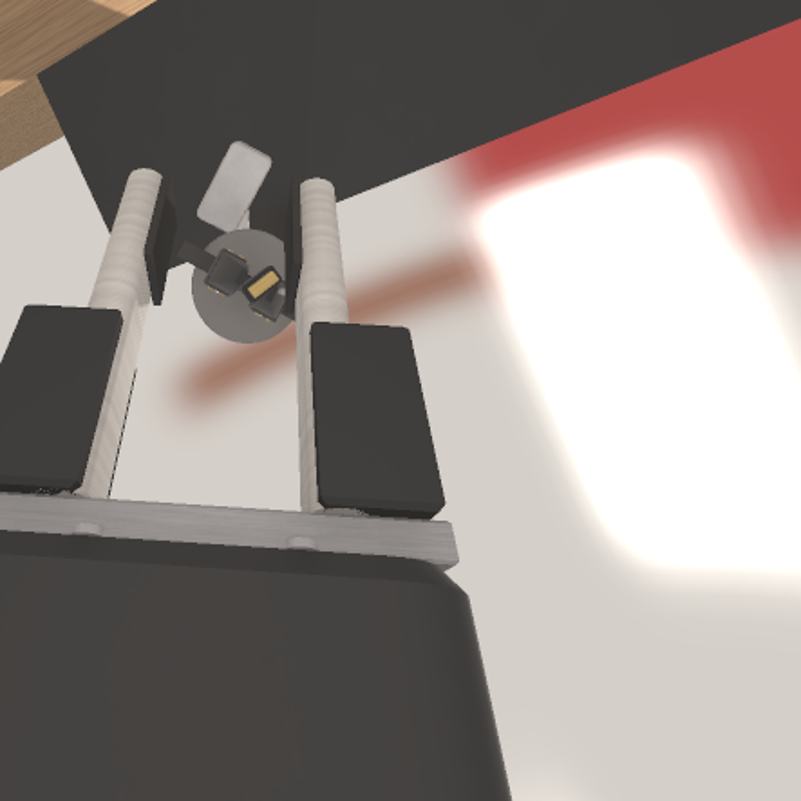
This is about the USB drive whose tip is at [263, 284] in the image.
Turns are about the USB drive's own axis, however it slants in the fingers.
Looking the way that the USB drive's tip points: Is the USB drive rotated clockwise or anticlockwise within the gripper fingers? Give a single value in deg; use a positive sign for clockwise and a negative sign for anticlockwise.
-25

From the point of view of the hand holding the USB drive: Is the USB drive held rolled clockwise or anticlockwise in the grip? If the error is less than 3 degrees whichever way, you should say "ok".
anticlockwise

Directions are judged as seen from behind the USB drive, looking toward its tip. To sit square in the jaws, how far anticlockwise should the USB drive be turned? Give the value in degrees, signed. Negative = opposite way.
-25

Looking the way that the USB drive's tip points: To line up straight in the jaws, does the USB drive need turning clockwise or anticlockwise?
clockwise
